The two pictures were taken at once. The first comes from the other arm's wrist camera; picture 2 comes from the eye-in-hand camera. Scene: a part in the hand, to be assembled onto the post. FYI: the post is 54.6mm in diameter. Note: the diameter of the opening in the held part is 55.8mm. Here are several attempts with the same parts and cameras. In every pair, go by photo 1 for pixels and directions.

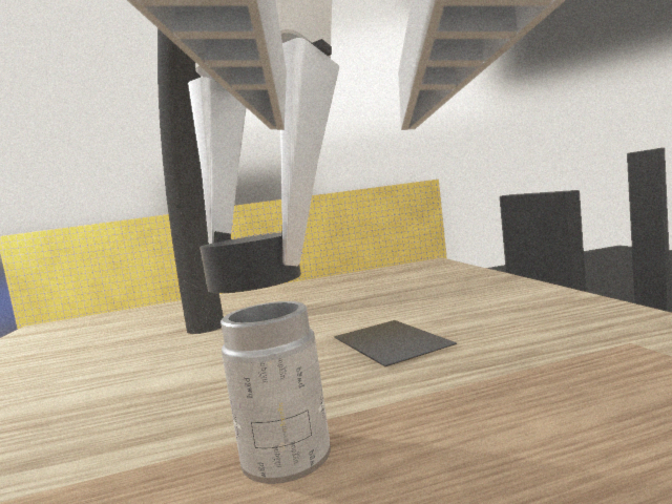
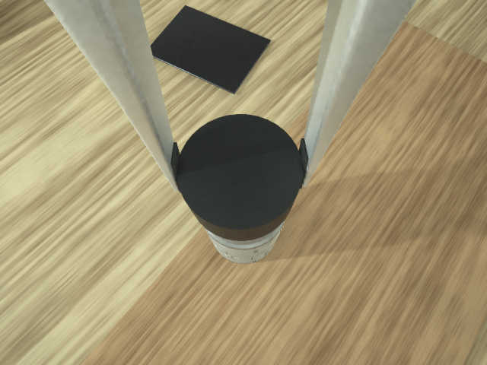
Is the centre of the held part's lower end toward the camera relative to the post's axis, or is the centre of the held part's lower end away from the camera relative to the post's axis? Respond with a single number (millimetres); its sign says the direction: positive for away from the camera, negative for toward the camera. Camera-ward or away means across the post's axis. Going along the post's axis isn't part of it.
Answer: -1.6
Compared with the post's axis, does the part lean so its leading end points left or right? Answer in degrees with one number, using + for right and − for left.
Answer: 1
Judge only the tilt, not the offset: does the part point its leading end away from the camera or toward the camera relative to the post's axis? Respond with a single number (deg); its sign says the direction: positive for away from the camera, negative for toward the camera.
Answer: 0
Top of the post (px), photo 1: [264, 311]

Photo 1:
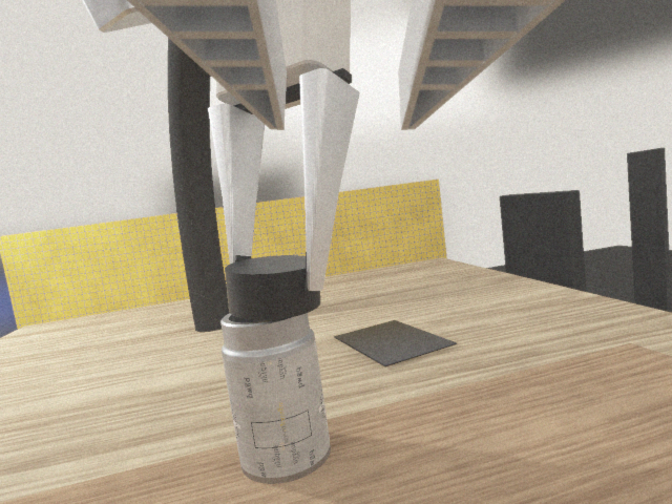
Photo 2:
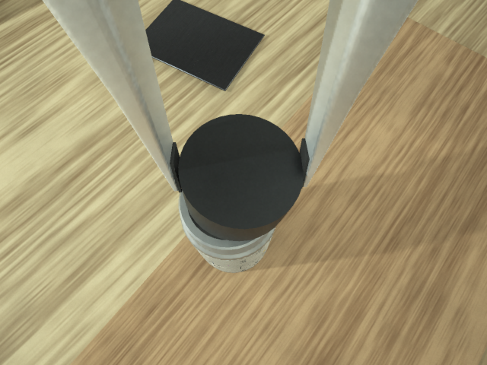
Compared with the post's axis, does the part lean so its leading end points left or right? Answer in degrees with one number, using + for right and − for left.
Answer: -4
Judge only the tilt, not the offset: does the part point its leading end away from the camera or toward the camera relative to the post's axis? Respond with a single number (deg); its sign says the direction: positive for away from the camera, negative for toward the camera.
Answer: 4
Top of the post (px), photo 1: [264, 311]

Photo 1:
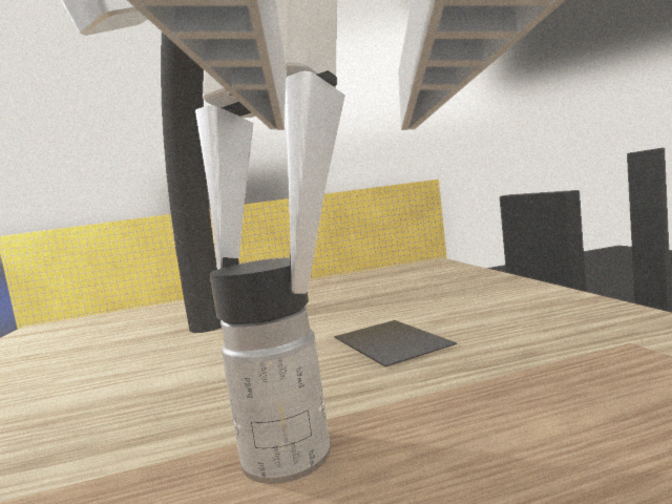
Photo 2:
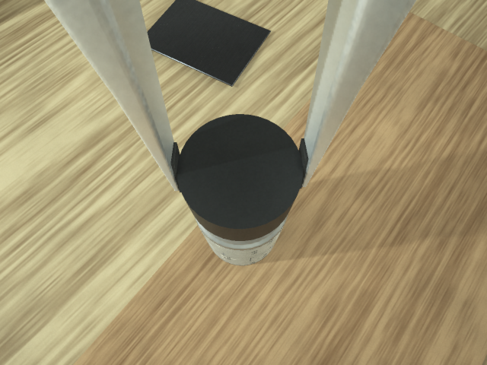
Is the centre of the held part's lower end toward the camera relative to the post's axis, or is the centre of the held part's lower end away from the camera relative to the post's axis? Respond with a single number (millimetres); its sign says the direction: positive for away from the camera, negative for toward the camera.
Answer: 0.0
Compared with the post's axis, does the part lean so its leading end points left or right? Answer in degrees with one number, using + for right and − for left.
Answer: 0
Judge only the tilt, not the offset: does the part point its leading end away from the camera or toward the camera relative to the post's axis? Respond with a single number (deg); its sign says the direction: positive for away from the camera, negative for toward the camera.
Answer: 0
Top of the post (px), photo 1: [264, 311]

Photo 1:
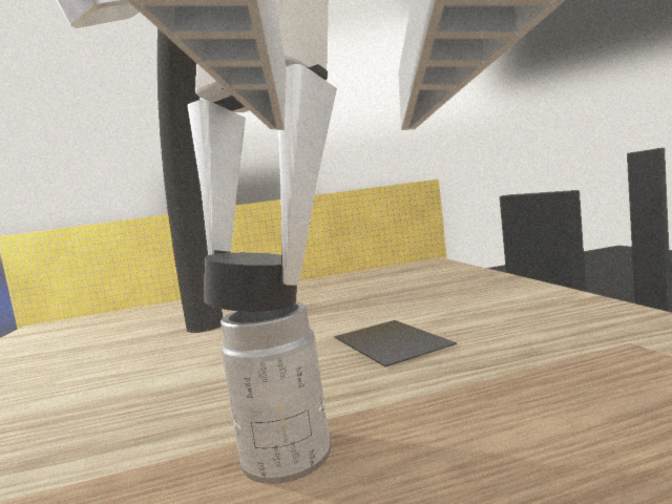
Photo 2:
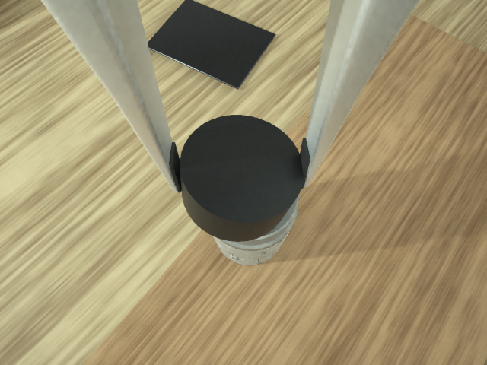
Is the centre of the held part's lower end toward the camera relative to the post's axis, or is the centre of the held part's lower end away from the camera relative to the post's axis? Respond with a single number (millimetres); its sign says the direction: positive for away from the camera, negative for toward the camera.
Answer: 5.2
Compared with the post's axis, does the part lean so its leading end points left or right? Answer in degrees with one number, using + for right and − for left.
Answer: -10
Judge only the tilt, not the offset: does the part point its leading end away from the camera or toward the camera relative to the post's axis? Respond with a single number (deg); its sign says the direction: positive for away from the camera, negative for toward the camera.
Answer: 2
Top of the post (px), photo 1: [264, 311]
